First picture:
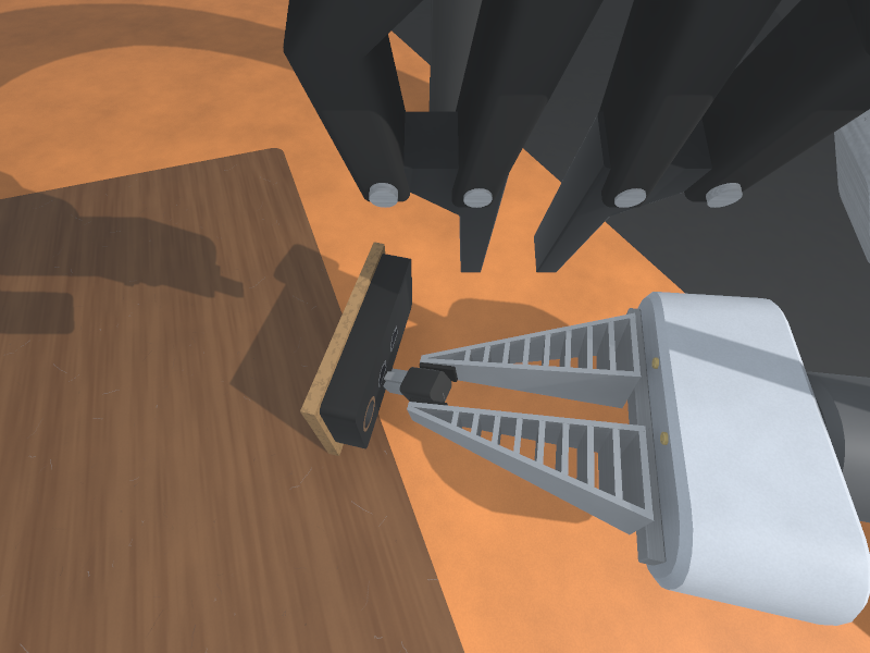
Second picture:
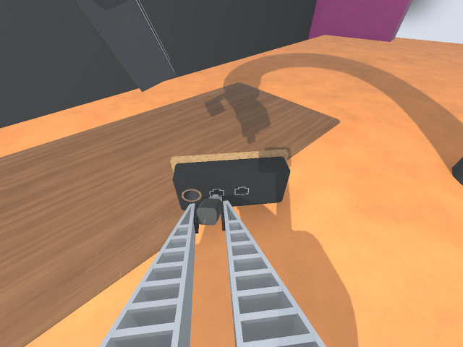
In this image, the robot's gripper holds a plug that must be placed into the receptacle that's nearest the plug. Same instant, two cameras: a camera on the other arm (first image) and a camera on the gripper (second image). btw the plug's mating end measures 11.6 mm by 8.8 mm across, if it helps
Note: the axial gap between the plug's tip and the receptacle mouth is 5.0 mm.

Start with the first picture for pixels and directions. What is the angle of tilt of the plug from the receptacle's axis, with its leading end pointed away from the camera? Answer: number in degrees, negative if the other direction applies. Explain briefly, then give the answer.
If it were straight, the plug would be seen about 80° from end-on
It's seen about 46° from end-on
Its rear end leans 80 - 46 = 34° towards the camera, so its leading end points away from the camera
=> 34
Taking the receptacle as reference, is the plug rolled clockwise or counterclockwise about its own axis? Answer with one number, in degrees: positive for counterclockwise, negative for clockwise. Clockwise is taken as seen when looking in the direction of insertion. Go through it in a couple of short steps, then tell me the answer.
Across its leading end, its midline runs from (386,389) to (395,371)
Matched to the receptacle, that would run from (386,389) to (395,371)
So it's rolled about 0°
=> 0
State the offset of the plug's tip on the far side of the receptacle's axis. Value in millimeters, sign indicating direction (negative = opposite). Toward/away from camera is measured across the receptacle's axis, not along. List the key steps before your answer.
The first picture: leading end at (390,380), receptacle at (382,374)
The second picture: leading end at (216,200), receptacle at (216,193)
Let g be the gap along the axis, d the offset away from the first picture's camera, and s the offset downward in the first picture
s ≈ 2.4 mm
In the first picture it looks 5.4 mm out along the axis: 0.98 g + 0.19 d = 5.4
In the second picture it looks -1.1 mm across the axis (right is positive): 0.43 d - 0.9 s = -1.1
Solving: g = 5.0 mm, d = 2.5 mm
=> 2.5
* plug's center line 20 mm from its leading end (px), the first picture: (417,385)
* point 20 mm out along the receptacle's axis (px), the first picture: (417,381)
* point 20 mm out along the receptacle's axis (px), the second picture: (217,211)
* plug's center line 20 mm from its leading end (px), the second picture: (211,208)
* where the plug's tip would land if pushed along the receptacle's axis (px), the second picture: (215,195)
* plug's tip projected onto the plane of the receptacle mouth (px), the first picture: (382,378)
